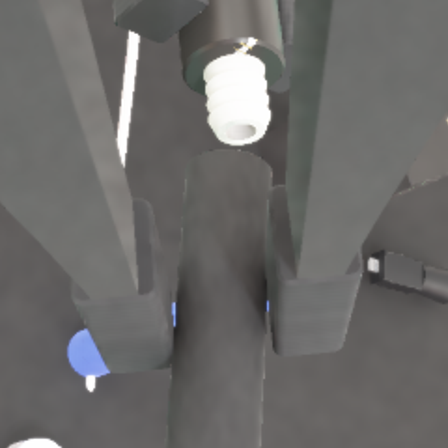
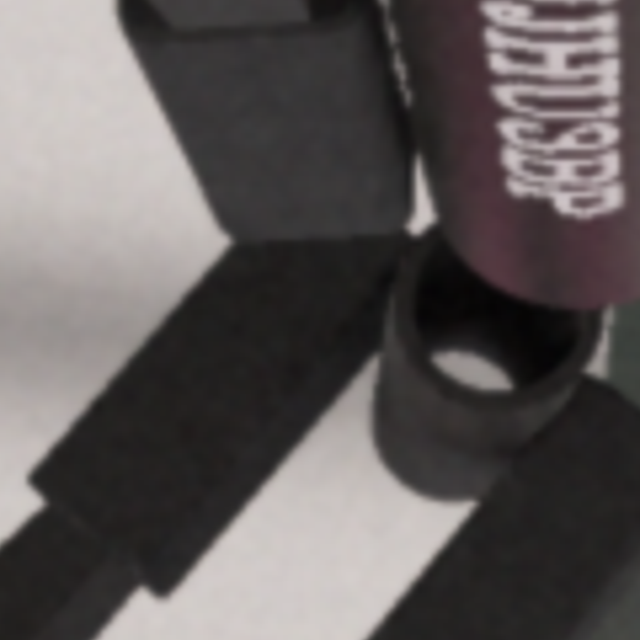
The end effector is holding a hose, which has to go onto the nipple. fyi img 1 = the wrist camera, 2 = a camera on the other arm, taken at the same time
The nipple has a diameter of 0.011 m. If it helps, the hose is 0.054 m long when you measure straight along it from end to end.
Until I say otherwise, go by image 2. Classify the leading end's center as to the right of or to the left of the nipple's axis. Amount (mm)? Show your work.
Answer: Leading end at (499, 304), nipple at (585, 219)
Gap along the axis ≈ 10.2 mm
Pushed straight on, it lands at (491, 260)
Its miss has a component of 98.2 px to the left
Scale that way ≈ 16.09 px/mm
Offset = 98.2 / 16.09 = 6.1 mm
Answer: 6.1 mm left
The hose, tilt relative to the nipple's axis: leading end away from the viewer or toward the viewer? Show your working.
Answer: Leading end at (499, 304)
50 mm back along its center line: (456, 412)
If it were straight, that would be at (528, 465)
The difference has a component of 59.6 px away from the viewer
At about 11.82 px/mm, that's 59.6 / 11.82 = 5.0 mm
Its back end leans asin(5.0 / 50) = 6° that way, so its leading end points toward the viewer
Answer: toward
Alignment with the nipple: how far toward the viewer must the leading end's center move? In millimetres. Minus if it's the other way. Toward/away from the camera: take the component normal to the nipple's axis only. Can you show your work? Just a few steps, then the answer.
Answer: Image 2: leading end at (499, 304), nipple at (585, 219)
Image 1: leading end at (229, 169), nipple at (241, 132)
Let g be the gap along the axis, d the offset away from image 2's camera, and s the offset to the right in image 2
s ≈ -6.1 mm
In image 2 it looks 5.2 mm out along the axis: 0.3 g - 0.95 d - 0.06 s = 5.2
In image 1 it looks 5.9 mm out along the axis: 0.86 g + 0.34 d + 0.37 s = 5.9
Solving: g = 10.2 mm, d = -1.9 mm
Answer: -1.9
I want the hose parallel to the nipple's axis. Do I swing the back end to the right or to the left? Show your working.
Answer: Leading end at (499, 304)
50 mm back along its center line: (456, 412)
If it were straight, that would be at (528, 465)
The difference has a component of 65.5 px to the left
At about 12.08 px/mm, that's 65.5 / 12.08 = 5.4 mm
Its back end leans asin(5.4 / 50) = 6° that way, so its leading end points to the right
Answer: right
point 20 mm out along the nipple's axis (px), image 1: (253, 236)
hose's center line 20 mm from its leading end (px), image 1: (222, 282)
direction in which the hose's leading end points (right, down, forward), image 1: [0.05, -0.94, 0.34]
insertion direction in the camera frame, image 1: [-0.10, -0.94, 0.33]
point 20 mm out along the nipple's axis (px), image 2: (591, 305)
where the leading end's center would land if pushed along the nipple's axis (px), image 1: (223, 116)
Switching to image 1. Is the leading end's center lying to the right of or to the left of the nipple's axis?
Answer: left
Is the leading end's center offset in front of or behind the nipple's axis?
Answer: in front
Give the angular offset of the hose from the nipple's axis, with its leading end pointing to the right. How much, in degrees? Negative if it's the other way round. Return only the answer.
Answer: 8
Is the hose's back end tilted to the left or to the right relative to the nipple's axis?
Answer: left
